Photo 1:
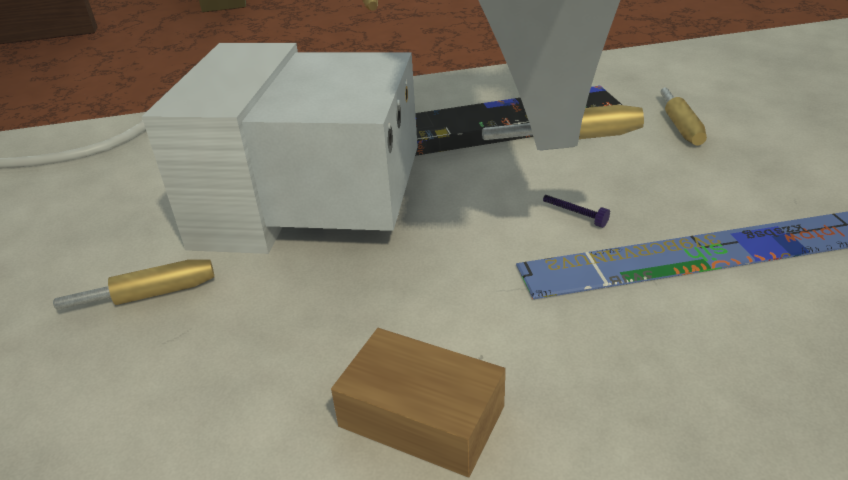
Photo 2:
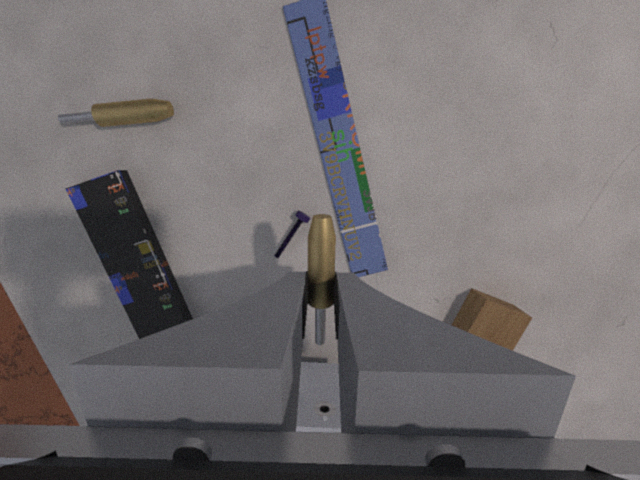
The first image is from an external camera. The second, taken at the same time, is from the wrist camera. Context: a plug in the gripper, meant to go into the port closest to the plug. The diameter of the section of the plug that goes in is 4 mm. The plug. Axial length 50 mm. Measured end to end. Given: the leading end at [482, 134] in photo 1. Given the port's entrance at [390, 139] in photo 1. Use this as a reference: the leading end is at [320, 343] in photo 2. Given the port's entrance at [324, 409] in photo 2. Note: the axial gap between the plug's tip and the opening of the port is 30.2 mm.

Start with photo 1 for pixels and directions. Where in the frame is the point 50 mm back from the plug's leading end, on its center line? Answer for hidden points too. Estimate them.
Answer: [640, 117]
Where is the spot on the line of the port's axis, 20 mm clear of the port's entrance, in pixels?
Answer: [450, 140]
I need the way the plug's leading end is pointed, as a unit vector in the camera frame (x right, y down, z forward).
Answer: [-0.98, 0.08, 0.17]
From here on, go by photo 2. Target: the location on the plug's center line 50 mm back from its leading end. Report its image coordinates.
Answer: [322, 217]
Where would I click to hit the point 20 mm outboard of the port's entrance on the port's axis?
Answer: [327, 365]
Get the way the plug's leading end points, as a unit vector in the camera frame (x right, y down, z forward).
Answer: [-0.01, 0.95, 0.33]
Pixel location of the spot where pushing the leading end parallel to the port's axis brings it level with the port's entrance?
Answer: [316, 409]
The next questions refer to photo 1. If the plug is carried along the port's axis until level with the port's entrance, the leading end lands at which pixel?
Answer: [391, 132]
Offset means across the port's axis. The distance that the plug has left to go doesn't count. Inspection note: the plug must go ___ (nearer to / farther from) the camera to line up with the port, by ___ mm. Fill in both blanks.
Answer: Nearer to, 3 mm
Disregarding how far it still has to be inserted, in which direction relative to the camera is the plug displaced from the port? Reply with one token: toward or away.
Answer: away
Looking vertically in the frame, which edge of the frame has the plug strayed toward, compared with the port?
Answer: The top edge
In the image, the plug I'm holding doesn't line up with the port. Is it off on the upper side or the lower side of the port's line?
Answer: upper
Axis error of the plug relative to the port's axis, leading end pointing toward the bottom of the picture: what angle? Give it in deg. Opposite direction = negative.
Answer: 7
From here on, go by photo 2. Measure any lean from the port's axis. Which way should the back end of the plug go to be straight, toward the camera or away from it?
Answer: Away from the camera, by 7°.
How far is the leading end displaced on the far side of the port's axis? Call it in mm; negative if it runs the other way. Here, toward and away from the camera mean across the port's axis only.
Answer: -1
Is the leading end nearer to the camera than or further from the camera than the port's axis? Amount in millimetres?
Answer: Nearer, 1 mm
